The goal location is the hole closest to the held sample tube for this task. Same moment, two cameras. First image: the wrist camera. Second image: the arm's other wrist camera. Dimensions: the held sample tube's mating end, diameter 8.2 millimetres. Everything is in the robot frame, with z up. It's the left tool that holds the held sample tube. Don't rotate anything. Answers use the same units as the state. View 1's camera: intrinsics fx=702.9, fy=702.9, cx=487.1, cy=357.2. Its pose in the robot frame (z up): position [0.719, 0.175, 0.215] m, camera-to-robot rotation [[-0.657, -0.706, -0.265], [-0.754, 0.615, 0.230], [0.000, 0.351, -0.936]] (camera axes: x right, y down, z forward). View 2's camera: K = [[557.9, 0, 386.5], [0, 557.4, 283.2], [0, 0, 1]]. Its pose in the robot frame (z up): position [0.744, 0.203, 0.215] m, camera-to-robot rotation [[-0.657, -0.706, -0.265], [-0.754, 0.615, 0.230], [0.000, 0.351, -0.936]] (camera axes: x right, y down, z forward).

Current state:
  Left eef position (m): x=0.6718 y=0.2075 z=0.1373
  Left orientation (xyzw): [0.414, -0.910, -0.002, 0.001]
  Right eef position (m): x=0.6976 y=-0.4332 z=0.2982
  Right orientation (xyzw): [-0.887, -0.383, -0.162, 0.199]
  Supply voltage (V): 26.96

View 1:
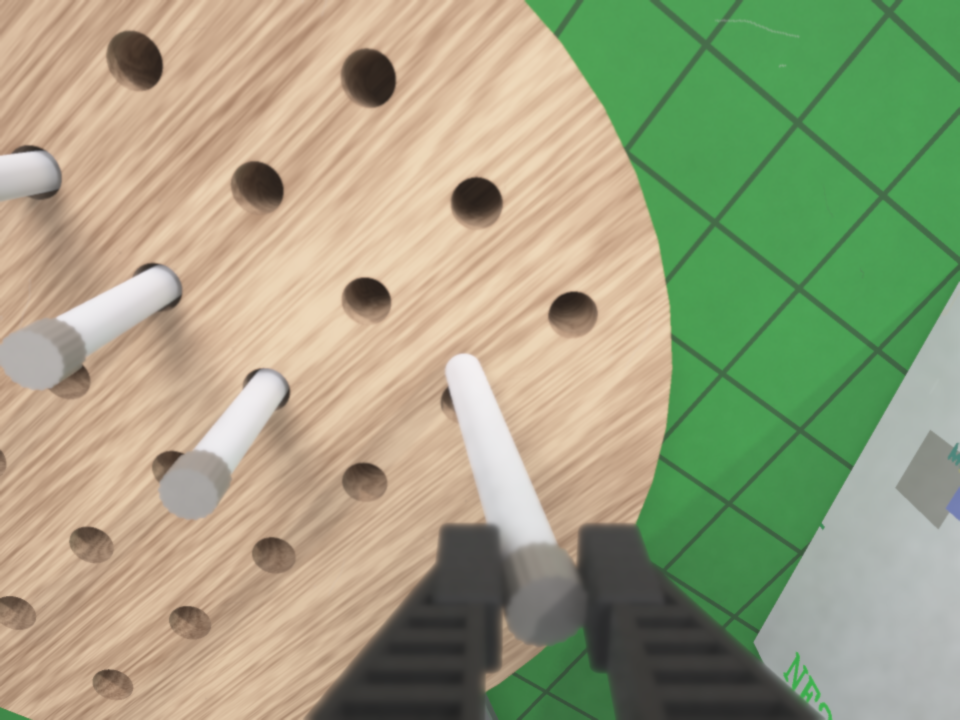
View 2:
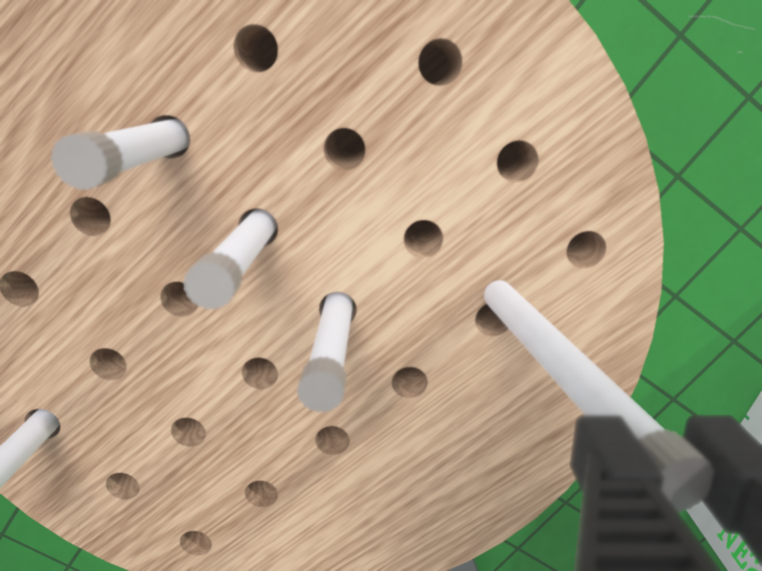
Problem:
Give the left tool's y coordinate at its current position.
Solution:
0.2075 m

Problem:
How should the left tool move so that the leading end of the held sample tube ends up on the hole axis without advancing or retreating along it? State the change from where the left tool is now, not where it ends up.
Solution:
x=-0.0070 y=0.0059 z=0.0000

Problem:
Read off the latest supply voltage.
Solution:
26.96 V
